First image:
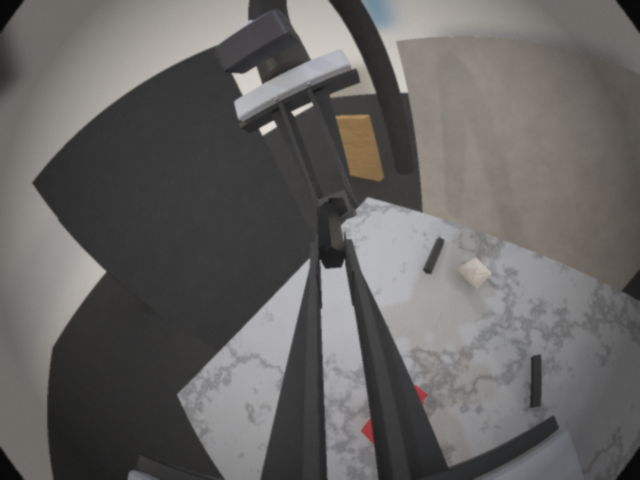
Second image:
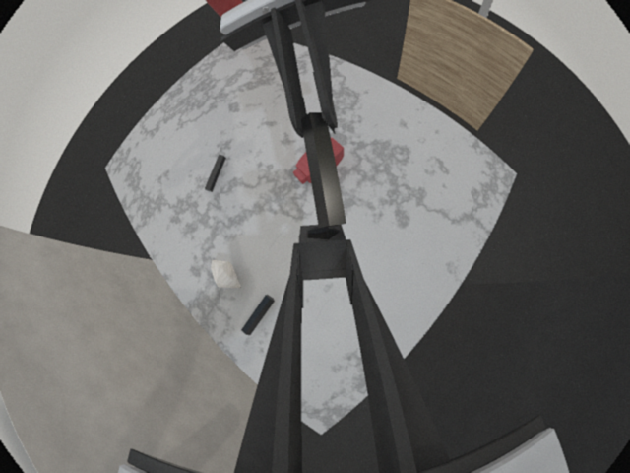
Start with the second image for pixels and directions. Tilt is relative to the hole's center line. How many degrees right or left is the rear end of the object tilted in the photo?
6° left.
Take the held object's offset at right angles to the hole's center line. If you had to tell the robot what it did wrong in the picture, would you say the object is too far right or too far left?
I'd say it's too far right.
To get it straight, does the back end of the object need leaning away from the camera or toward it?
Toward the camera
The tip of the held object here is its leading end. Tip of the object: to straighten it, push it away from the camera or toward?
Away
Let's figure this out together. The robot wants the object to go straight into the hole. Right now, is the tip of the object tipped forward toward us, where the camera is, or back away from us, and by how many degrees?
Forward toward us, 25 degrees.
